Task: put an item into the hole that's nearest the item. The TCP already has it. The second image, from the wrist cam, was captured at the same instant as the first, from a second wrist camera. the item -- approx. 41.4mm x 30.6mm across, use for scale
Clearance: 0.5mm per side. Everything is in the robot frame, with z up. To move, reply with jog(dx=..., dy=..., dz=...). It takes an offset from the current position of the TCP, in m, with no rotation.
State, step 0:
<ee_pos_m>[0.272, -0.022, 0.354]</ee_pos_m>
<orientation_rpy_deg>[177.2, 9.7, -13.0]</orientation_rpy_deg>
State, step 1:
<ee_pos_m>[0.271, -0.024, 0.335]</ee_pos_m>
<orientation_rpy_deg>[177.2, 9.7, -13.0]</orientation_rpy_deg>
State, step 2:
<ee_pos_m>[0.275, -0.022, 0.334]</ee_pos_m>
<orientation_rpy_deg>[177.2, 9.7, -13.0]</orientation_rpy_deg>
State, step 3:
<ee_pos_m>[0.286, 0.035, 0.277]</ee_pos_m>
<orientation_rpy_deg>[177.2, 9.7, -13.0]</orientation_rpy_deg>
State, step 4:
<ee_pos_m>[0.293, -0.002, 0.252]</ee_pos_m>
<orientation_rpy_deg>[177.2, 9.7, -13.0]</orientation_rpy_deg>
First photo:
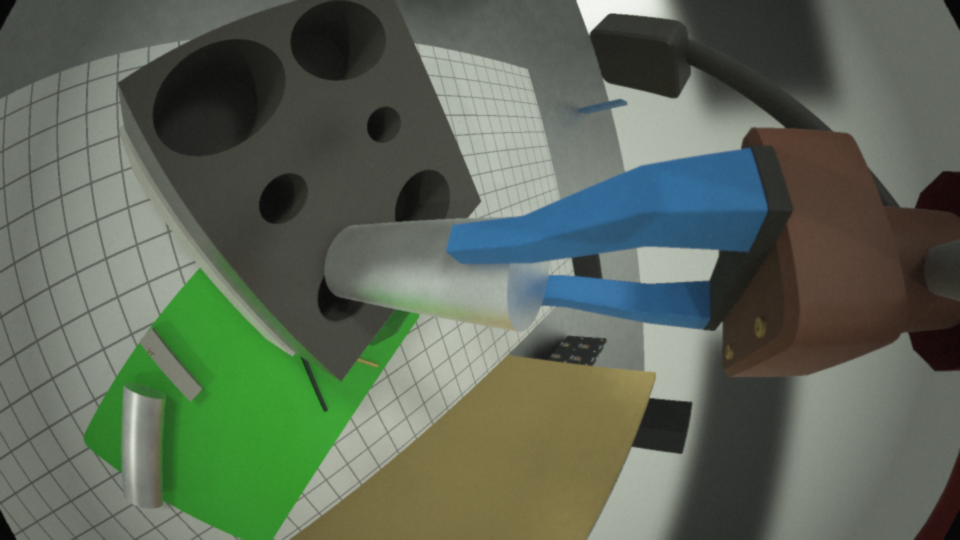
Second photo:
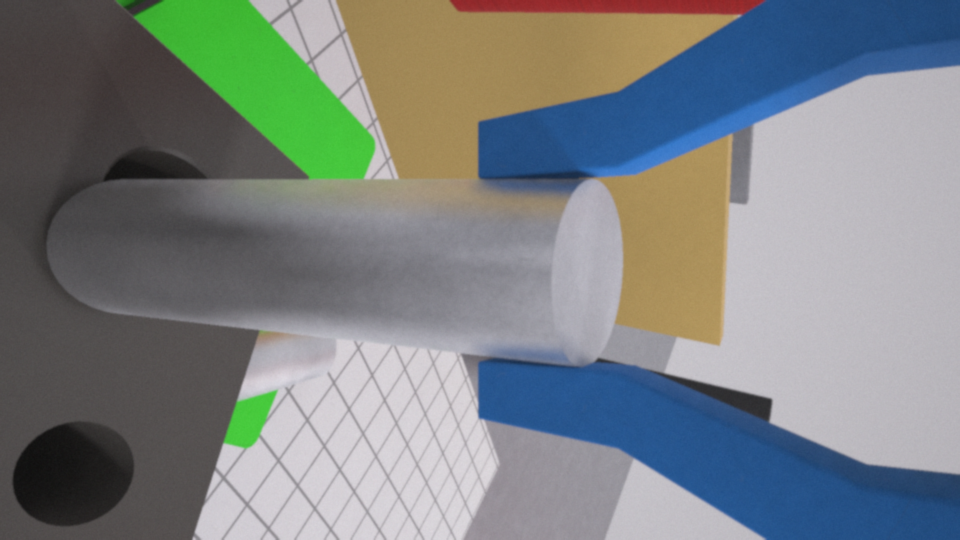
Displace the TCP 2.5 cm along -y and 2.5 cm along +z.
jog(dx=0.000, dy=-0.025, dz=0.025)
